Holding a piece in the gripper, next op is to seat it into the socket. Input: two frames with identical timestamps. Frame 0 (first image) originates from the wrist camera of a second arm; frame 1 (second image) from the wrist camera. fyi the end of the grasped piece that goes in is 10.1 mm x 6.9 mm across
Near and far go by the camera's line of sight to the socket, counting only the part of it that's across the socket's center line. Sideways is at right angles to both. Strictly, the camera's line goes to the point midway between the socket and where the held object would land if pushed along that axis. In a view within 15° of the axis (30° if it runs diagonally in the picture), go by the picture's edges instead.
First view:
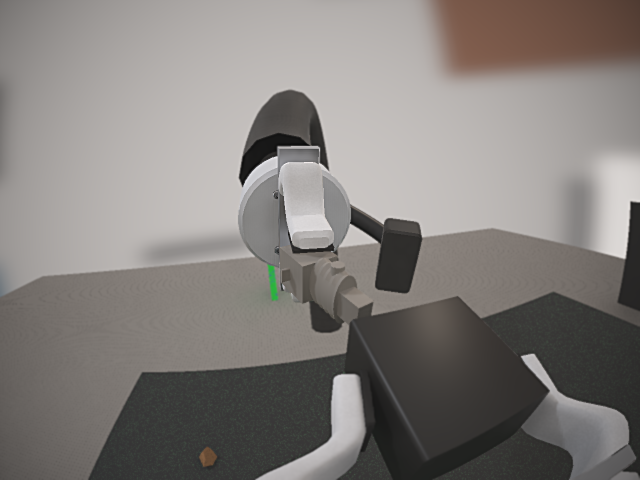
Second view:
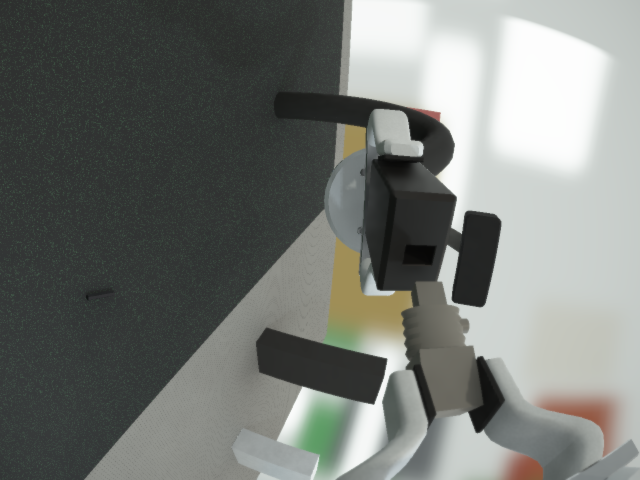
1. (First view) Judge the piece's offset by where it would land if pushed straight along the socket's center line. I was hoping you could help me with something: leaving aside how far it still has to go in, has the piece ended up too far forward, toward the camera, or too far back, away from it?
forward

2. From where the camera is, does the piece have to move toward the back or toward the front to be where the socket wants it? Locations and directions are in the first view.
back

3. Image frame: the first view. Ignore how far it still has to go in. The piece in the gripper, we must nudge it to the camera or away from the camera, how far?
Away from the camera, 6.6 mm.

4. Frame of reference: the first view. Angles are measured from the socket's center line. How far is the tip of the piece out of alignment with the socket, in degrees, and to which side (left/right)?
17 degrees, right

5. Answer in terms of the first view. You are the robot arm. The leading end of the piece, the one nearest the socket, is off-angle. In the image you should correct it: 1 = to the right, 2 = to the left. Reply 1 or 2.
2

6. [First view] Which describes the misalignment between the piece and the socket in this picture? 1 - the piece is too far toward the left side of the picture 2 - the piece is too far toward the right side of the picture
1

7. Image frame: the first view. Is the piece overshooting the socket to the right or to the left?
left

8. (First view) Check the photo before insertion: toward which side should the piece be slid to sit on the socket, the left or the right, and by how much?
The right, 5.9 mm

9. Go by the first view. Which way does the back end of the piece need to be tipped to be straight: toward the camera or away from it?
The back end needs to be tipped away from the camera.

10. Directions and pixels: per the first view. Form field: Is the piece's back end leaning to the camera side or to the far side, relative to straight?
The back end leans 10° to the camera side.

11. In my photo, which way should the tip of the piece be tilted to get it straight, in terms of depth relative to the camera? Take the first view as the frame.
Toward the camera
